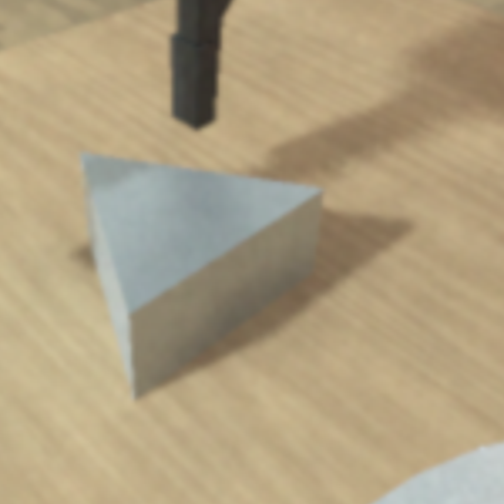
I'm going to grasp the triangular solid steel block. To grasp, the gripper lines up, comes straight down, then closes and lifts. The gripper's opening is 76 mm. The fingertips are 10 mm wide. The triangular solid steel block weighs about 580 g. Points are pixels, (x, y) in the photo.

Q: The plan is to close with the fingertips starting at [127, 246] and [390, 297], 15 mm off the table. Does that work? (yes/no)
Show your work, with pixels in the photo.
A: Way in: a finger hits the triangular solid steel block at [129, 189].
Answer: no
